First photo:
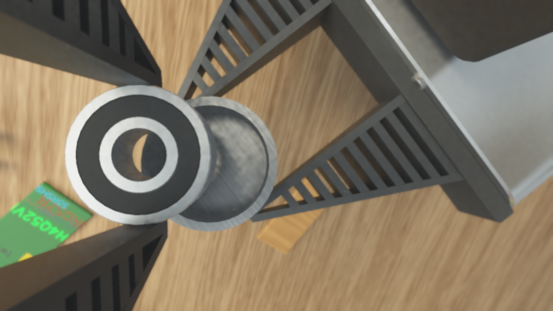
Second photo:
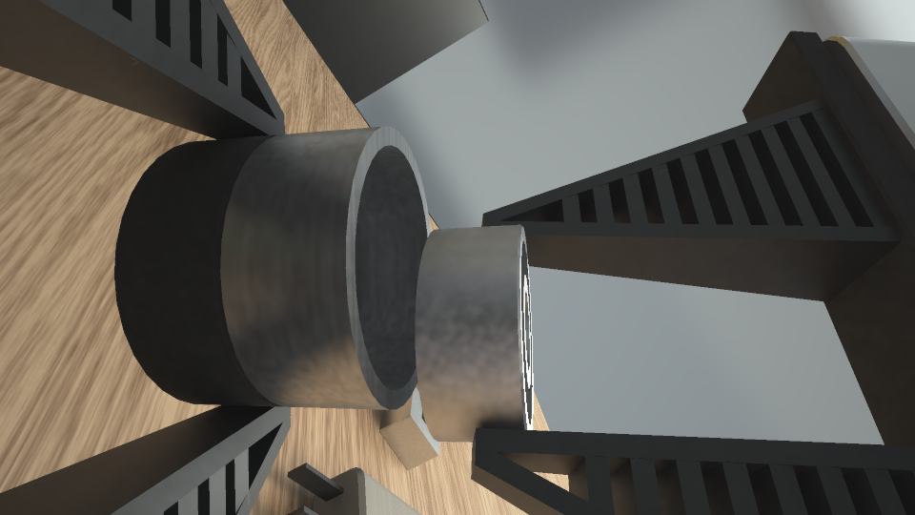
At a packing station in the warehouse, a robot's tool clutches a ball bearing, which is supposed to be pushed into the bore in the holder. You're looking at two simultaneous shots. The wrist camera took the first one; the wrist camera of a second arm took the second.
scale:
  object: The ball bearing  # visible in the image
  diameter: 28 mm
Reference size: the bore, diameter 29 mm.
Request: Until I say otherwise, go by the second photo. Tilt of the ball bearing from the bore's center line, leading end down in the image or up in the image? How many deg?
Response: Down, 0.9°

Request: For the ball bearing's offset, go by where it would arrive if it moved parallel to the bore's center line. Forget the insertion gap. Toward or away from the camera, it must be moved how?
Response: Toward the camera

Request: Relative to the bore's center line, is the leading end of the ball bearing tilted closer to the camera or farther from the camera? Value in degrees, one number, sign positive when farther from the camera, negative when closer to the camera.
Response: -0.5

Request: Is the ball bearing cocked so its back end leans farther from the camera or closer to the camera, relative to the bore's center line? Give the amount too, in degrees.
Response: Farther, 0.5°
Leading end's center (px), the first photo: (156, 155)
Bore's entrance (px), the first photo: (210, 163)
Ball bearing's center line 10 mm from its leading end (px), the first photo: (141, 154)
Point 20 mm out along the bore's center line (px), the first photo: (197, 164)
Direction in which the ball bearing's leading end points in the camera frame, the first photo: [-0.09, 0.01, 1.00]
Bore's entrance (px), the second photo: (400, 267)
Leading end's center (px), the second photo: (442, 332)
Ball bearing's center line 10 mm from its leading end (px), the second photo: (515, 330)
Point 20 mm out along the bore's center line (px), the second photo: (569, 262)
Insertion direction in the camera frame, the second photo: [-0.98, 0.03, 0.19]
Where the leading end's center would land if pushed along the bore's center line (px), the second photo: (420, 332)
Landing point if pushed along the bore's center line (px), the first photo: (160, 155)

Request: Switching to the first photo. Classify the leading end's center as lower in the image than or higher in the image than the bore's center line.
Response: Higher

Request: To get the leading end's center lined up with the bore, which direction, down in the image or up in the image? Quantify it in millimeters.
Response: Down, 2.0 mm

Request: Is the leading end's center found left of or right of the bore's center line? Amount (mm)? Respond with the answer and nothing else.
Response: Left, 12.1 mm
